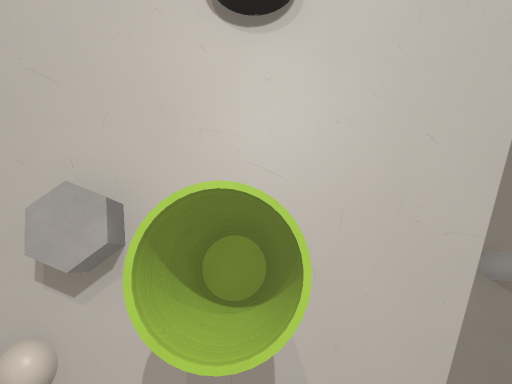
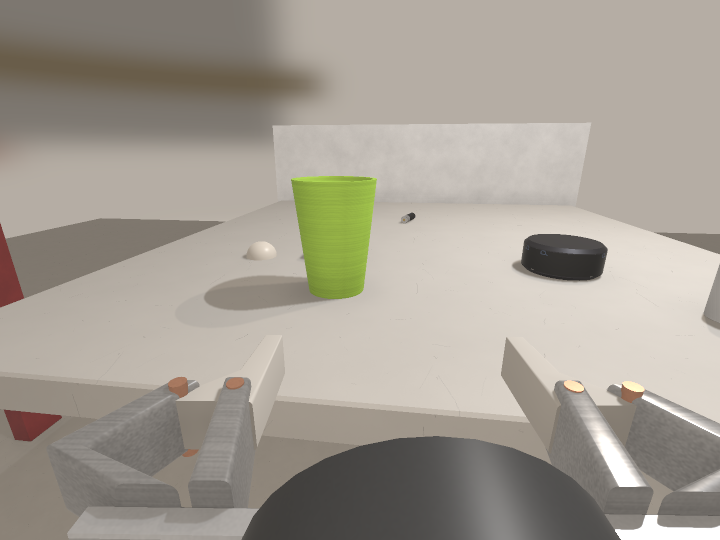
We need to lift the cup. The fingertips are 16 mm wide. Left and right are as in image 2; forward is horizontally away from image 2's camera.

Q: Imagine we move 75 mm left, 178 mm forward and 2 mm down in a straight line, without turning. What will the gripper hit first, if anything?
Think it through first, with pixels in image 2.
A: Path of the gripper's tip: (393, 355) to (283, 240)
Height above the table: 65 mm to 63 mm
Nothing is in the way.
Answer: Nothing
